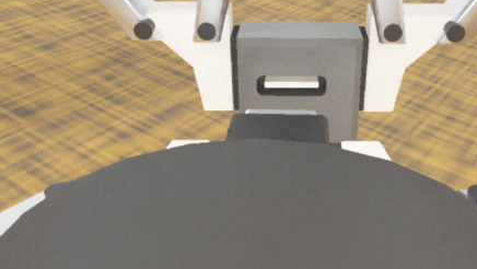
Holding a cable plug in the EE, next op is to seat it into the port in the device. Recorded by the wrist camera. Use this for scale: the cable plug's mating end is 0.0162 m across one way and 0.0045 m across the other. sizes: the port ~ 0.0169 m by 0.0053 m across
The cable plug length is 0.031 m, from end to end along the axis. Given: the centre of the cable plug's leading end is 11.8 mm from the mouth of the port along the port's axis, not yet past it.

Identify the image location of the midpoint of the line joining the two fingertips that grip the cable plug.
(276, 162)
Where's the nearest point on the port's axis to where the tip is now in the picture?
(291, 105)
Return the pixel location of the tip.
(281, 118)
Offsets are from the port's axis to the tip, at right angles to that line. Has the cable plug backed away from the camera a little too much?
Yes
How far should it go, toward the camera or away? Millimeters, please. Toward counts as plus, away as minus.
+3 mm
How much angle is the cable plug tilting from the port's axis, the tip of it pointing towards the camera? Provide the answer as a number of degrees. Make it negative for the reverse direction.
2
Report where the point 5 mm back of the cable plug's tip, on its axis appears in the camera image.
(280, 128)
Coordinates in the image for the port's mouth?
(291, 86)
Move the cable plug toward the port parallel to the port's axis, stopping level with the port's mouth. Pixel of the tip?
(282, 97)
